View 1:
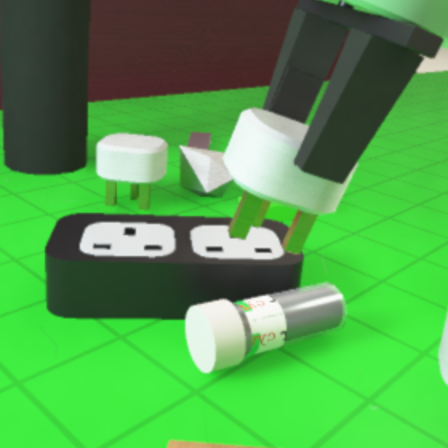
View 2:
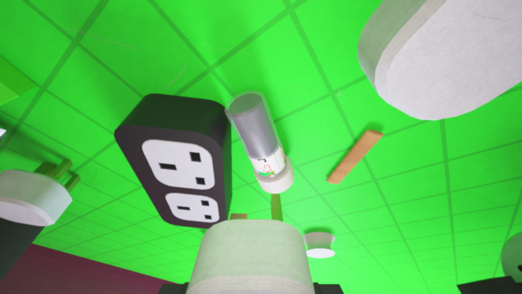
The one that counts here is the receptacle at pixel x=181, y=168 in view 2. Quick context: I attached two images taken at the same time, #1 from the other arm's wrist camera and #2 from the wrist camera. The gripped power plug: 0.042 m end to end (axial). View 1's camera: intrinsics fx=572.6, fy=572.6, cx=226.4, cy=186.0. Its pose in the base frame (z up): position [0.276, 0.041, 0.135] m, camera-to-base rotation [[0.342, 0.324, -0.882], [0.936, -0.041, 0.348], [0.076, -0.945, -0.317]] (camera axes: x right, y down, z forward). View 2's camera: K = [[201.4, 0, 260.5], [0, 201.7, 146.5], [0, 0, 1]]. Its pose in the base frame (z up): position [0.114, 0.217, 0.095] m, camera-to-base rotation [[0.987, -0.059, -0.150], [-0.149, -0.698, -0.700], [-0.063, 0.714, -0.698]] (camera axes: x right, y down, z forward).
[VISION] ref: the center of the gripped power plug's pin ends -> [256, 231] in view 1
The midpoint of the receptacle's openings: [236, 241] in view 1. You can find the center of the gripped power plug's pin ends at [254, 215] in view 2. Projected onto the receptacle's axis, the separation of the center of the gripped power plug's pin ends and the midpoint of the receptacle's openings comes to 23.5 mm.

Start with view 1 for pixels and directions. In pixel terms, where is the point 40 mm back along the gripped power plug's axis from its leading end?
[299, 135]

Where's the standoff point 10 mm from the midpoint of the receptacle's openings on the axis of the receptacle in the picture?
[238, 220]

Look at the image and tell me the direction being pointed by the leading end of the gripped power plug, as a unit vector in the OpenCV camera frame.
[-0.37, 0.88, 0.30]

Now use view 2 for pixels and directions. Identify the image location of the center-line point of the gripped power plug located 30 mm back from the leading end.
[252, 281]

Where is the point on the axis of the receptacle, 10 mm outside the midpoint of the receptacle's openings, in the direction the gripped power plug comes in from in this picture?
[174, 183]

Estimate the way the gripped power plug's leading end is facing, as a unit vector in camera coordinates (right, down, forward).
[0.00, -0.48, 0.88]

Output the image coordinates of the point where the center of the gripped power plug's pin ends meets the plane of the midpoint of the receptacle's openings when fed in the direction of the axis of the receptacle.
[258, 175]

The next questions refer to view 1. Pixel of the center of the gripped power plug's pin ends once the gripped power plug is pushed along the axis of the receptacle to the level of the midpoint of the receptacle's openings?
[251, 287]

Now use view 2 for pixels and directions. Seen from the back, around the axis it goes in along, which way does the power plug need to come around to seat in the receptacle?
Clockwise

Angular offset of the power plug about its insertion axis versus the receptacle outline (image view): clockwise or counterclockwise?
counterclockwise

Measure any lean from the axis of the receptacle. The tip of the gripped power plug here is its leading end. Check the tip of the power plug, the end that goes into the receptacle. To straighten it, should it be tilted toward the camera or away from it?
Toward the camera
